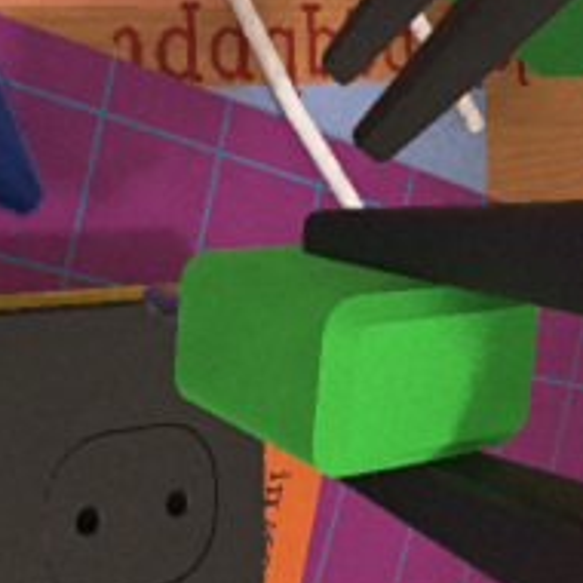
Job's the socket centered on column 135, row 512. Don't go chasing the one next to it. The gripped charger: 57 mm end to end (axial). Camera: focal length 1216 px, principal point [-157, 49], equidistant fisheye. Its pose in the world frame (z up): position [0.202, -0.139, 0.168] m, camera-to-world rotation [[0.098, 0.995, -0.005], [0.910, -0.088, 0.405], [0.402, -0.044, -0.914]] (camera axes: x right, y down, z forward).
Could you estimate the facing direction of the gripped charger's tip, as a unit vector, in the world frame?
[-0.03, 0.20, -0.98]
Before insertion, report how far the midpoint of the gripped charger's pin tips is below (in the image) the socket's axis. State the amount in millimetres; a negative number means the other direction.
-36.8
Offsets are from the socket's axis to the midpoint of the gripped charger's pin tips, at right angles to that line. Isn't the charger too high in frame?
Yes
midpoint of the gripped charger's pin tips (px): [208, 292]
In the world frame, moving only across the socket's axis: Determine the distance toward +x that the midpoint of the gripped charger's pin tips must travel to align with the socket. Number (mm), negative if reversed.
37.4
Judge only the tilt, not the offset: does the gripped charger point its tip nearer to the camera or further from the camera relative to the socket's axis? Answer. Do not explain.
further
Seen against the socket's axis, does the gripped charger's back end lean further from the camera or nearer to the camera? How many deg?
9.0° nearer
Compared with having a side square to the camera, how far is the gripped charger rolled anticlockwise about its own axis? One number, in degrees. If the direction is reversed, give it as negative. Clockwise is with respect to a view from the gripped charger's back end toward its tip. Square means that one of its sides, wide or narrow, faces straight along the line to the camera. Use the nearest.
21.0
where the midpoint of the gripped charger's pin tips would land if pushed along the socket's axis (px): [125, 292]
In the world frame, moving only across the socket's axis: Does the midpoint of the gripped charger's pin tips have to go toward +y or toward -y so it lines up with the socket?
-y
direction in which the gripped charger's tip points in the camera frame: [-0.22, 0.00, 0.98]
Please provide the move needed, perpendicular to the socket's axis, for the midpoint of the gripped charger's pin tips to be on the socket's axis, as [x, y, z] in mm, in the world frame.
[37.4, -3.9, 4.7]
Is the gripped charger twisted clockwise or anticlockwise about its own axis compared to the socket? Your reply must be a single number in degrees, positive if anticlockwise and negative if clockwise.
0.5
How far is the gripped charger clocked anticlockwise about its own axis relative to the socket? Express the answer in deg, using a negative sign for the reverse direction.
0.5
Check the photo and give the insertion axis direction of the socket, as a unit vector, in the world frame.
[0.12, -0.02, -0.99]
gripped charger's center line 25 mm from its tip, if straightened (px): [325, 290]
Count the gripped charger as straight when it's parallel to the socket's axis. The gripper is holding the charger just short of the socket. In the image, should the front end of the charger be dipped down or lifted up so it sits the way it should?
down
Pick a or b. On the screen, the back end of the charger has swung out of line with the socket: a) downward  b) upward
a
